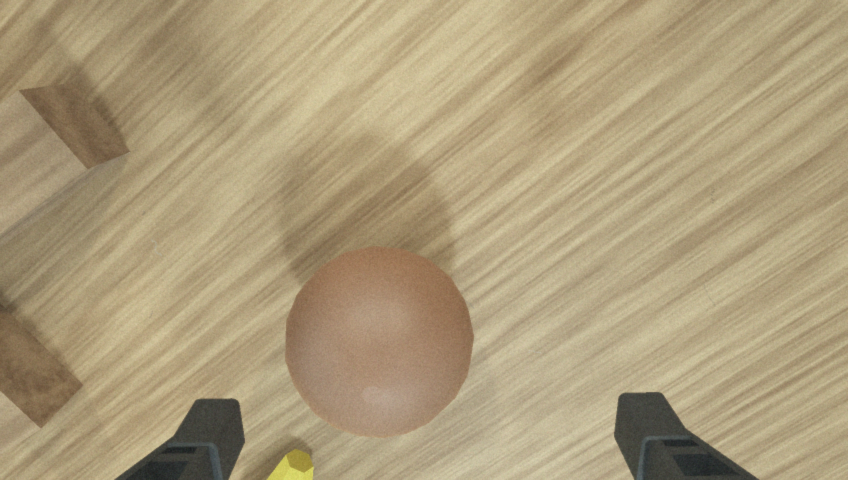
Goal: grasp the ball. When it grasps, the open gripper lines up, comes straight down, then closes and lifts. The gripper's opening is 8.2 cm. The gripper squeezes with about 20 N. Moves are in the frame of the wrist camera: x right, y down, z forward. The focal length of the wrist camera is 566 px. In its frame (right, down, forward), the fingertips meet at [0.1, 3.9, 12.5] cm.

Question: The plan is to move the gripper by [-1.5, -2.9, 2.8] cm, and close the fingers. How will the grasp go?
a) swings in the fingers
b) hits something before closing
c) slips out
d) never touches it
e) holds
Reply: c

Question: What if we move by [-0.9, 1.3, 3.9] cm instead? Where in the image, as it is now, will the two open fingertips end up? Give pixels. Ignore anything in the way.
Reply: [256, 422] and [539, 418]
